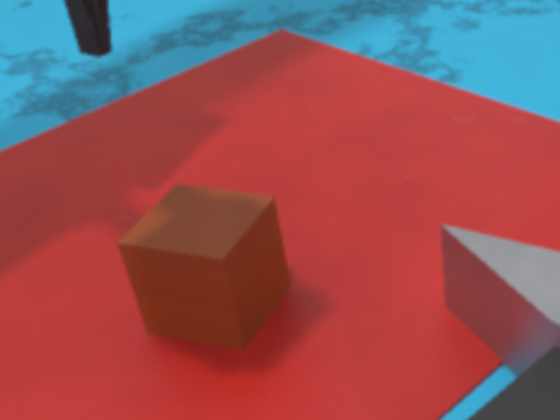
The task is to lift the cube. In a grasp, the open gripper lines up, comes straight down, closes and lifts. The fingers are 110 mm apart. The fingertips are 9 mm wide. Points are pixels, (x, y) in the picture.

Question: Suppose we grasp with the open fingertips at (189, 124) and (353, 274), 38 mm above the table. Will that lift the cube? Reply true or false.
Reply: false
